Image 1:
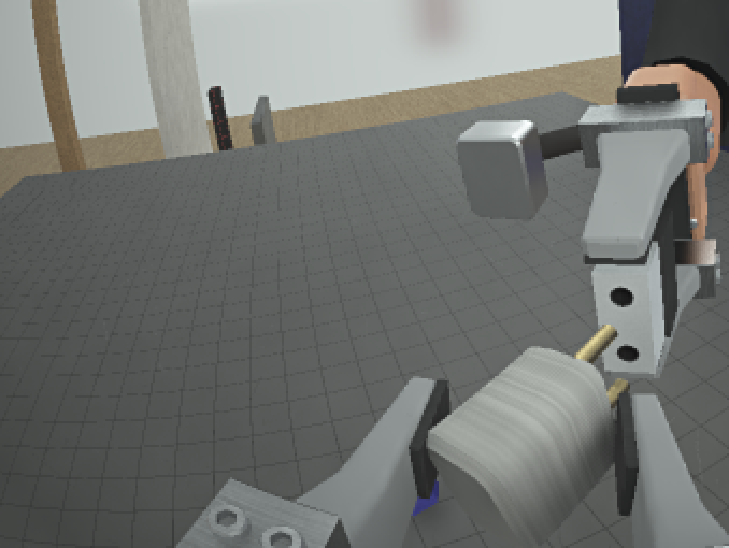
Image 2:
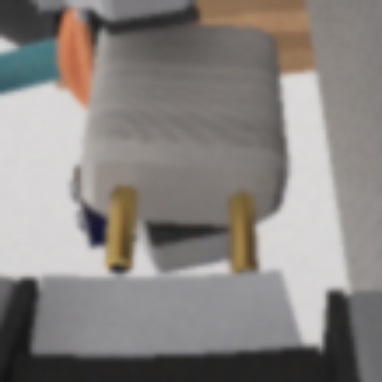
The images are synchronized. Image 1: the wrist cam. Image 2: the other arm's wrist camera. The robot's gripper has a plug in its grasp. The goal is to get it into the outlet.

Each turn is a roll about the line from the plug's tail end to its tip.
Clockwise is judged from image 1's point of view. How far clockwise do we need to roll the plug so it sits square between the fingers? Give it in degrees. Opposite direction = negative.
17
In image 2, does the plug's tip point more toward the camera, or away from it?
Toward
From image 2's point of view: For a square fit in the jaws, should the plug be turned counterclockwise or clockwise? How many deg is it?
Counterclockwise, 17°
